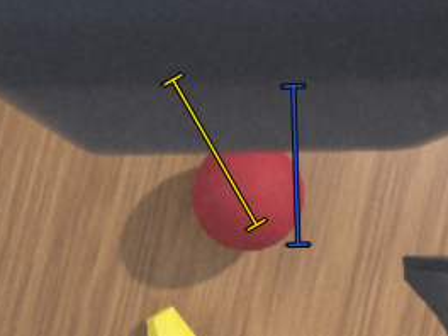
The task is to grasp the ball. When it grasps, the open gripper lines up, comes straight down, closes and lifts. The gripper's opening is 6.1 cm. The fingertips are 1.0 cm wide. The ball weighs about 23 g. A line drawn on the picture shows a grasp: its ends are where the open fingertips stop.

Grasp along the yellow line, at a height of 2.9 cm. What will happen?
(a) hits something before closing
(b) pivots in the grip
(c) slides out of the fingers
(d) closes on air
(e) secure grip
a
